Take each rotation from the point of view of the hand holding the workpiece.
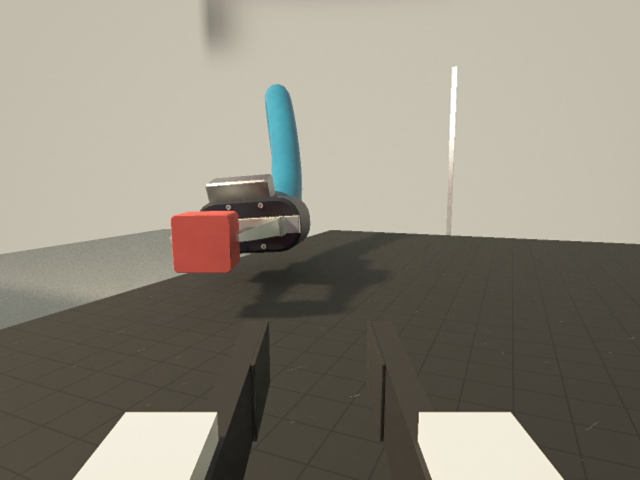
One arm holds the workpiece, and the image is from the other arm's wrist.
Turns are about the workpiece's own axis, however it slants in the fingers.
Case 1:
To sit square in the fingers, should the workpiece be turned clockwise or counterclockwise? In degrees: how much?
clockwise, 3.9°
